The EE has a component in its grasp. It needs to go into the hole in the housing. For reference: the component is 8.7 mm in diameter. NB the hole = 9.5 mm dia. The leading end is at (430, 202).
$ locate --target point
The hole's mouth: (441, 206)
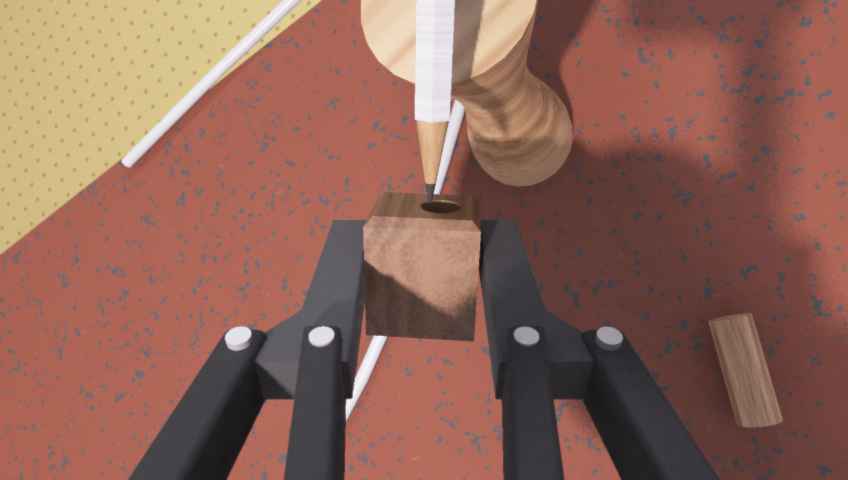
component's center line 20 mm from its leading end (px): (432, 118)
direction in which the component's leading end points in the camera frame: [-0.02, 0.90, 0.43]
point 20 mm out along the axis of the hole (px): (443, 120)
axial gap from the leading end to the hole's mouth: 0.2 mm
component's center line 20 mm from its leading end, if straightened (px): (432, 117)
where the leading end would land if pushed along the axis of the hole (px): (430, 202)

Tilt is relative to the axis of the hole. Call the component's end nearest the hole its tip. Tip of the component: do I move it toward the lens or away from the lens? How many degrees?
Toward the lens, 3°

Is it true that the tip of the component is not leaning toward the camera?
Yes

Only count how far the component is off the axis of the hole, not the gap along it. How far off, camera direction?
2.5 mm too far from the camera.

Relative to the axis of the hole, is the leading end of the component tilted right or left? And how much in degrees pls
0°
